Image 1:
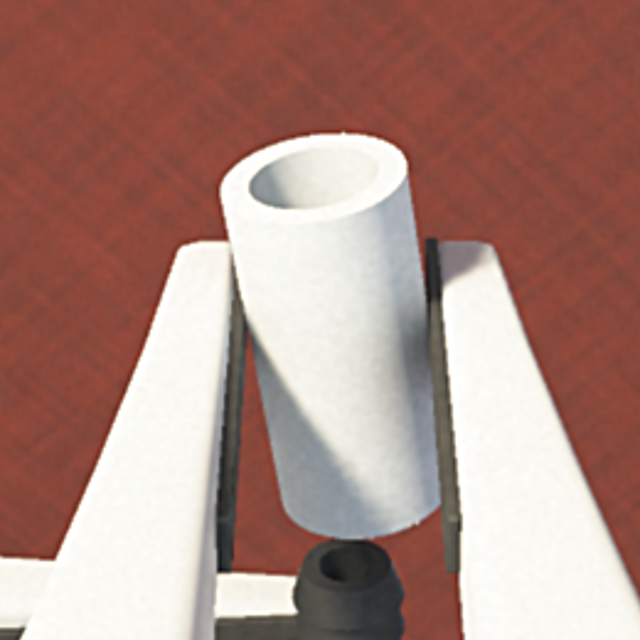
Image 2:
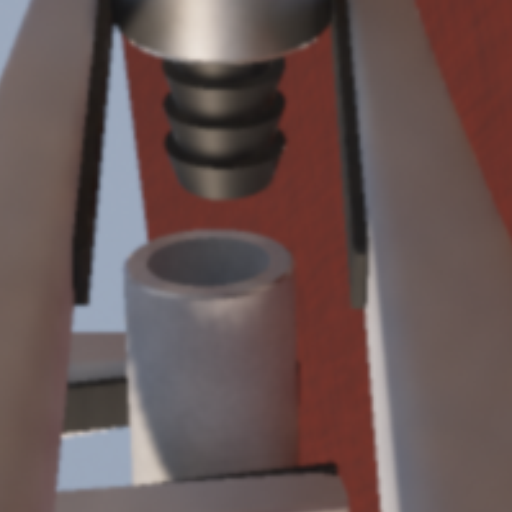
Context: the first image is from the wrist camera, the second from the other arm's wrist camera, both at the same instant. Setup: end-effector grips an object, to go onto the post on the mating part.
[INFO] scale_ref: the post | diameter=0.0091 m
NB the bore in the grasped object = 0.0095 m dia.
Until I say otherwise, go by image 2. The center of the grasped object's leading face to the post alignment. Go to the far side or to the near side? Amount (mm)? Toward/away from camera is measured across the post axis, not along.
1.6 mm to the near side
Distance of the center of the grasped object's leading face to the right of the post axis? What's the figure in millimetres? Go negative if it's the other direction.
-1.4
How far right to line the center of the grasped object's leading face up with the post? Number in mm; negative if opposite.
+1.4
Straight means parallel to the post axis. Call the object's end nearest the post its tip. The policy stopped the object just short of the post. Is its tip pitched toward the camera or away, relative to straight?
Its tip is pitched away from the camera.
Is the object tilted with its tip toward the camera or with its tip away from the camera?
It's tilted 7° with its tip away from the camera.
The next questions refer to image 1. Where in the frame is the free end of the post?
(346, 564)
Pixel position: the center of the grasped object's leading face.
(367, 488)
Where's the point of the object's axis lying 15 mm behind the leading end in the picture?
(338, 324)
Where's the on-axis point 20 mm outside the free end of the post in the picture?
(338, 350)
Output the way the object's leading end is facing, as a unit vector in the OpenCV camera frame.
[0.15, 0.86, 0.49]
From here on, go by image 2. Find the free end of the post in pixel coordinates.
(225, 177)
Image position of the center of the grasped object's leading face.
(208, 261)
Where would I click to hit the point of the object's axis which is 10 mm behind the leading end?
(213, 379)
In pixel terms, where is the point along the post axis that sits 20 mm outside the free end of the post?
(228, 404)
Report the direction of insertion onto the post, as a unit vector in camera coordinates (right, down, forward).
[-0.01, -0.92, -0.39]
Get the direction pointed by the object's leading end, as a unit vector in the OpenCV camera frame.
[-0.03, -0.96, -0.28]
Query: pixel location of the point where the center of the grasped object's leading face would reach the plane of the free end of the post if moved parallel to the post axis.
(206, 167)
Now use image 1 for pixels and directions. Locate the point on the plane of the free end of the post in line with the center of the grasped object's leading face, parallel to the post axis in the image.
(369, 572)
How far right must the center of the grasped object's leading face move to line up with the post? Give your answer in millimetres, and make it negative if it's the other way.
-1.8
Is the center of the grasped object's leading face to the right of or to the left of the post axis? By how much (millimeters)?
1.8 mm right
